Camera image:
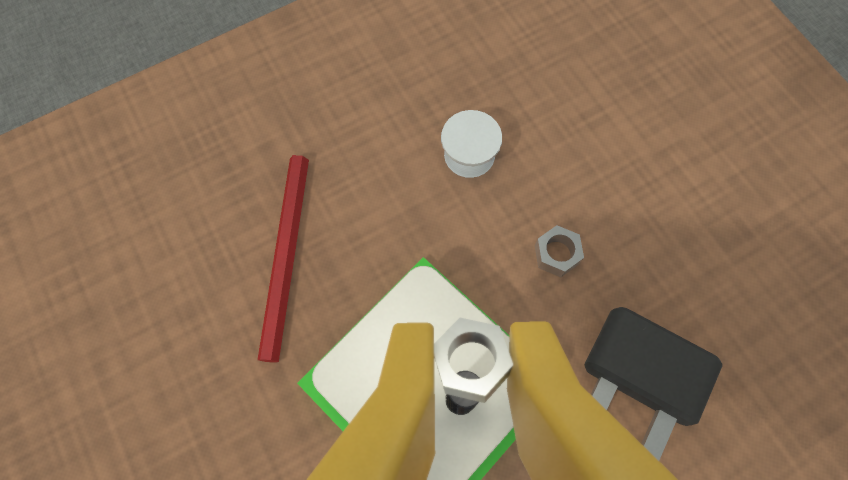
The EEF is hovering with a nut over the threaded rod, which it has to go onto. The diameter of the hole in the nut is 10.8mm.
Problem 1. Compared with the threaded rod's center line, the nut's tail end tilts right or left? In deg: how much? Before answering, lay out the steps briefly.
Leading end at (472, 364)
10 mm back along its center line: (472, 353)
If it were straight, that would be at (474, 358)
The difference has a component of 2.7 px left
At about 4.56 px/mm, that's 2.7 / 4.56 = 0.6 mm
Its tail end leans asin(0.6 / 10) = 3° that way, so its leading end points right
So: left, 3 deg
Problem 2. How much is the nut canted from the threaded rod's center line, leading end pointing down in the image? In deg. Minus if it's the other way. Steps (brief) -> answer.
Leading end at (472, 364)
10 mm back along its center line: (472, 353)
If it were straight, that would be at (474, 358)
The difference has a component of 5.4 px up in the image
At about 4.59 px/mm, that's 5.4 / 4.59 = 1.2 mm
Its tail end leans asin(1.2 / 10) = 7° that way, so its leading end points down in the image
So: 7
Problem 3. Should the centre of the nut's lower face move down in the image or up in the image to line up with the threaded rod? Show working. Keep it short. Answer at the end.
Leading end at (472, 364), threaded rod at (465, 388)
Gap along the axis ≈ 22.6 mm
Pushed straight on, it lands at (467, 376)
Its miss has a component of 12.9 px up in the image
Scale that way ≈ 3.8 px/mm
Offset = 12.9 / 3.8 = 3.4 mm
So: down
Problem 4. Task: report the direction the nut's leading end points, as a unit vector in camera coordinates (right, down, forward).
[0.08, 0.44, 0.90]
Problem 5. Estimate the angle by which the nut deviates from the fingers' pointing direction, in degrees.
51 deg
